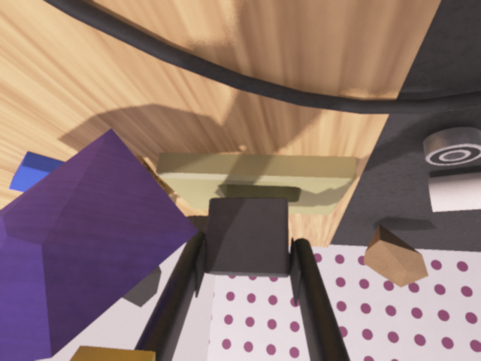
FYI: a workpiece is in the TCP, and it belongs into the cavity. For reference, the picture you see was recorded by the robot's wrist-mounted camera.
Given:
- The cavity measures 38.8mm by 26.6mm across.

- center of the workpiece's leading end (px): [250, 204]
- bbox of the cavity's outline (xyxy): [217, 183, 302, 202]
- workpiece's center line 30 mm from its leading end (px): [248, 269]
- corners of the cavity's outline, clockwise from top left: [217, 183], [302, 186], [298, 202], [226, 199]
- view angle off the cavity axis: 73°
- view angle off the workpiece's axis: 75°
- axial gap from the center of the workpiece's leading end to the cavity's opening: 6.4 mm
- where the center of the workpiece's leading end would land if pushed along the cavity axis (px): [251, 191]
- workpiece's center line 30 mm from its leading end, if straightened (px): [245, 269]
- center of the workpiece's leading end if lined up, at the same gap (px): [259, 206]
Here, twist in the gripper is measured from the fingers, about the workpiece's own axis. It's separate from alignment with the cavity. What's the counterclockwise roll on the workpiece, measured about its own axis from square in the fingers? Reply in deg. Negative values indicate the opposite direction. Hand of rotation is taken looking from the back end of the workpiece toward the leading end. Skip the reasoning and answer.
7
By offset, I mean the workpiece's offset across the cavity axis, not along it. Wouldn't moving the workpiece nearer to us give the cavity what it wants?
No
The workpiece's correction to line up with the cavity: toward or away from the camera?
Away
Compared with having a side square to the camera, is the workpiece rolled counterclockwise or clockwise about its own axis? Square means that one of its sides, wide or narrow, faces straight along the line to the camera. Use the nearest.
counterclockwise
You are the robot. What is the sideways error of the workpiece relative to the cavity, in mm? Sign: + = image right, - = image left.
-4.7 mm
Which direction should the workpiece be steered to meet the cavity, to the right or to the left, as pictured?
It should be steered to the right.
